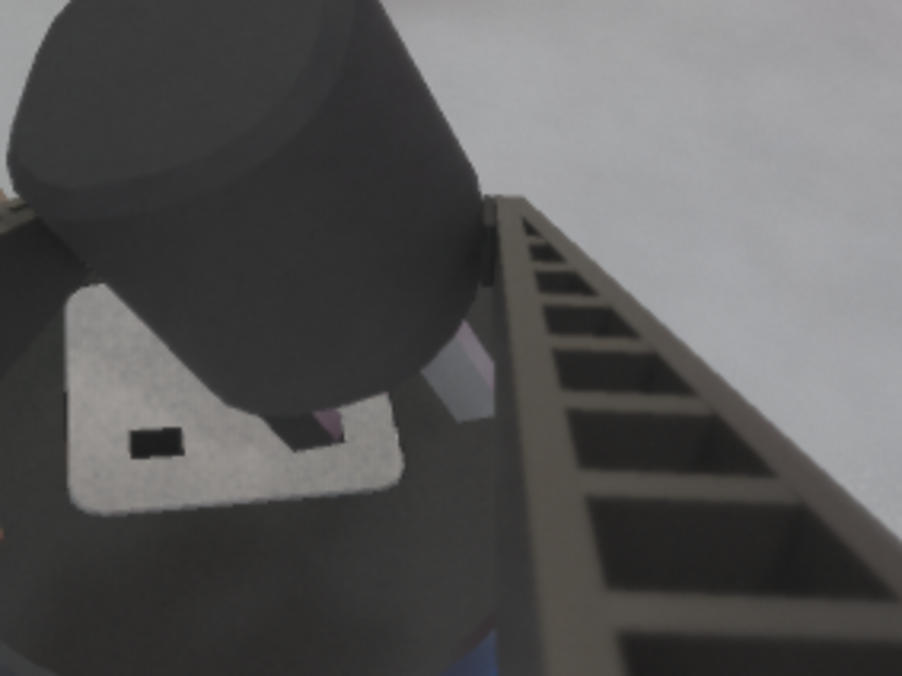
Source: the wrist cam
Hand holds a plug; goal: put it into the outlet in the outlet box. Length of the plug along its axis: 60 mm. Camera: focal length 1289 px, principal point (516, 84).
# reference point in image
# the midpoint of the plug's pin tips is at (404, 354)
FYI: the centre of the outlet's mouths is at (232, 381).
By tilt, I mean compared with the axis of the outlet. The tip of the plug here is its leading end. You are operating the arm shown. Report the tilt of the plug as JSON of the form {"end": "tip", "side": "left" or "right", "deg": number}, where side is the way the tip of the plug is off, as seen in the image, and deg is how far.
{"end": "tip", "side": "right", "deg": 32}
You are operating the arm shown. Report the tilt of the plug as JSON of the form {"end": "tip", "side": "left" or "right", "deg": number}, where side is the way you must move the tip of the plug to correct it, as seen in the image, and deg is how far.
{"end": "tip", "side": "left", "deg": 32}
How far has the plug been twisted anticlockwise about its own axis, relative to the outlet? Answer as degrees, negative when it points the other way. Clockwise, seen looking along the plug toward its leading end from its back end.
-15
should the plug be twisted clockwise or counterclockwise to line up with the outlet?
counterclockwise
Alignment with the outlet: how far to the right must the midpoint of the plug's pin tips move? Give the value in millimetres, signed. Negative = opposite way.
-21.7
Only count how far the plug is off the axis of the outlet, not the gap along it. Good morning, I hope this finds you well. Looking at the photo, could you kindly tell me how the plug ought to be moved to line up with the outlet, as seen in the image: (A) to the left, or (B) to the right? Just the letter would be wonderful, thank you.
A
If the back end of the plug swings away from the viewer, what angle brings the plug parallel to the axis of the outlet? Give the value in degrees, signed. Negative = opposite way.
13
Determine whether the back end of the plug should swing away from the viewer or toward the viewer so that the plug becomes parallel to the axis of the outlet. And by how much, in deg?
away, 13 degrees
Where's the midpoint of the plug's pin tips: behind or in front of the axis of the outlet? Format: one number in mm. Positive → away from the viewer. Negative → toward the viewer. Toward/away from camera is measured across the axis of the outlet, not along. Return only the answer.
-7.8
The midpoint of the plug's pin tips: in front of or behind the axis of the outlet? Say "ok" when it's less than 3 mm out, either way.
in front
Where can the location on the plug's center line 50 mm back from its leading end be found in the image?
(220, 106)
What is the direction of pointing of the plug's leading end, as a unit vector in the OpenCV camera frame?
[0.32, 0.65, 0.69]
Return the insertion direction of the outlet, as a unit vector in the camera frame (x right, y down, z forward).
[-0.25, 0.78, 0.58]
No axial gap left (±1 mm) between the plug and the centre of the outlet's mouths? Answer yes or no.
no
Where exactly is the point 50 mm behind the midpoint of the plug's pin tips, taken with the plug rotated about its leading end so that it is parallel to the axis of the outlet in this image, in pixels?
(495, 48)
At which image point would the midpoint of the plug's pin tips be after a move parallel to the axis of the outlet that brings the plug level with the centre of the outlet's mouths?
(372, 457)
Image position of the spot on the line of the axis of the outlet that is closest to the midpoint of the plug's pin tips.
(251, 275)
